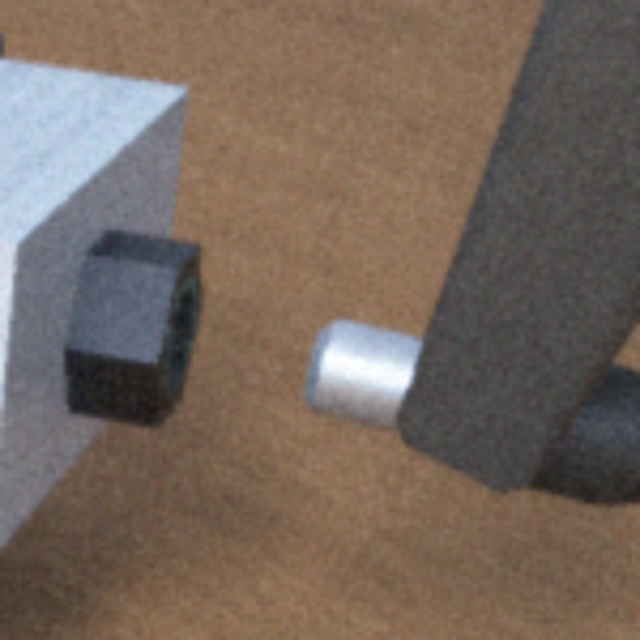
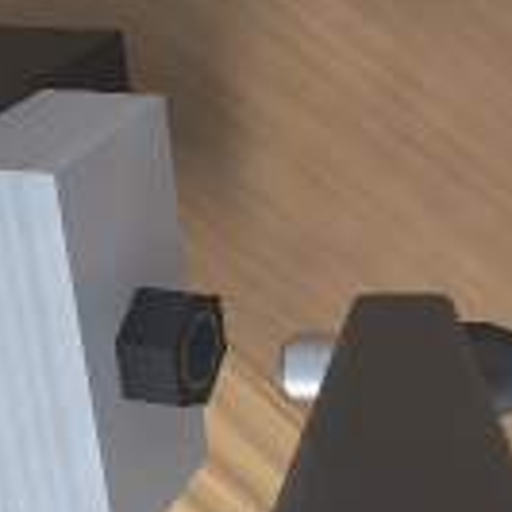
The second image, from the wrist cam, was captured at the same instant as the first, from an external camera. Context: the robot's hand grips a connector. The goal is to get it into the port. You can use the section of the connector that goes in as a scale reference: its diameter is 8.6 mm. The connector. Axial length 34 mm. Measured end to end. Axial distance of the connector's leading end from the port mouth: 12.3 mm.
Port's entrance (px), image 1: (180, 336)
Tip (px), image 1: (312, 362)
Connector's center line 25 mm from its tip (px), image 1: (589, 431)
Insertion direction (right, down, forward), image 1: [-0.94, -0.20, 0.26]
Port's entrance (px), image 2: (201, 349)
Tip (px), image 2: (285, 364)
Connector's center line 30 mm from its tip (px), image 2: (508, 371)
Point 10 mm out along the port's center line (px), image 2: (268, 358)
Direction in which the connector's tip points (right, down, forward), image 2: [-0.97, 0.01, 0.26]
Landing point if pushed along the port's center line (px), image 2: (201, 353)
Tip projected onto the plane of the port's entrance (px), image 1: (178, 339)
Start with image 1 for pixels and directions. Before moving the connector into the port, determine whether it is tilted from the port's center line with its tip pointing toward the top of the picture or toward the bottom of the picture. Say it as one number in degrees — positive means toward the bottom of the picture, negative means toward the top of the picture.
-3.9
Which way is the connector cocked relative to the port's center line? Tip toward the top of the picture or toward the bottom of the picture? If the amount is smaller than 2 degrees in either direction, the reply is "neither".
Up
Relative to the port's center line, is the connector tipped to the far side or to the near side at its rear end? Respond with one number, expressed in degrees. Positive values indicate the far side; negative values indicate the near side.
+4.2
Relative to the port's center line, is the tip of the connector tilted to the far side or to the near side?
Near side
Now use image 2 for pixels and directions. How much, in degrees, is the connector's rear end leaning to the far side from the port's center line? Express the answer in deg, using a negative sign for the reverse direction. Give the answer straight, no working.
+2.7
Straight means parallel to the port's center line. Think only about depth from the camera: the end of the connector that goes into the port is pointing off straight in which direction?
Toward the camera
